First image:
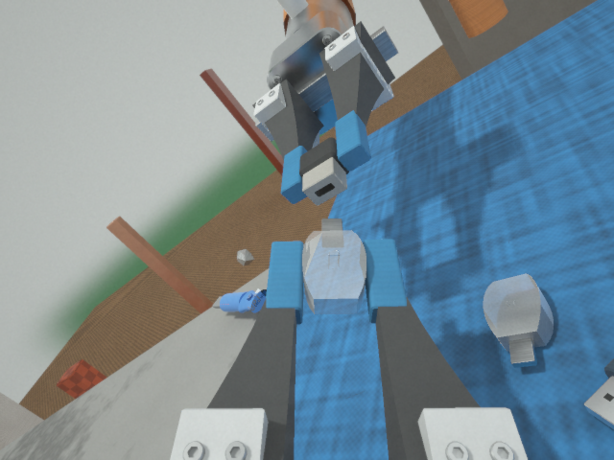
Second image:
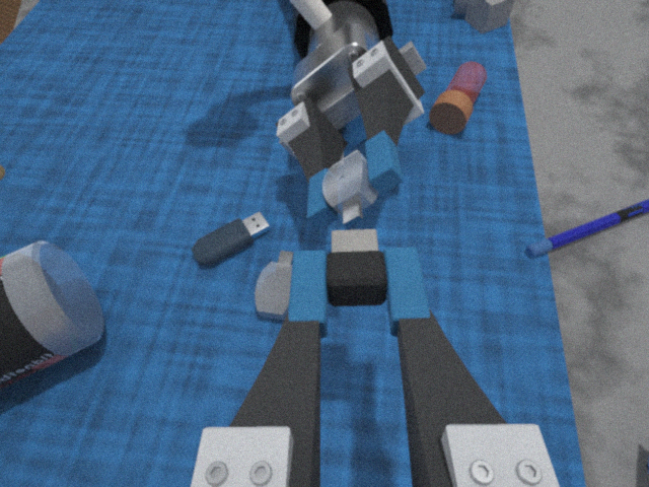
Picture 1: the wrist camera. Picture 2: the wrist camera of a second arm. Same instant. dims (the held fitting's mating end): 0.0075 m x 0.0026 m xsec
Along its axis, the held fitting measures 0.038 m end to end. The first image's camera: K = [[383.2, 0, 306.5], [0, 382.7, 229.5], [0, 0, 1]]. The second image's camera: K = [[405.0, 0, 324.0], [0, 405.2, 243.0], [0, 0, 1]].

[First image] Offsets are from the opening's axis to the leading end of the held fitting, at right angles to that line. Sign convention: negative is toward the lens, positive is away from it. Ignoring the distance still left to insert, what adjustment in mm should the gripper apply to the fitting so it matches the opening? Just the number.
-3.5

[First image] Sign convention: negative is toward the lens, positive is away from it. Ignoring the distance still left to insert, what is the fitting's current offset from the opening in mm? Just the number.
3.5

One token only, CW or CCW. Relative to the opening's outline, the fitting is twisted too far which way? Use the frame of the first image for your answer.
CW

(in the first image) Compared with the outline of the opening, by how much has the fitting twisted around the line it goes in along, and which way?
Clockwise, 35°.

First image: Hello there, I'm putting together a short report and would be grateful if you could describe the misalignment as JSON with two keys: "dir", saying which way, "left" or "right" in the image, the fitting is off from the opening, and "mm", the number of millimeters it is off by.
{"dir": "right", "mm": 2.2}

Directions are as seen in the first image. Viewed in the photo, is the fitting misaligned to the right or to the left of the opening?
Right
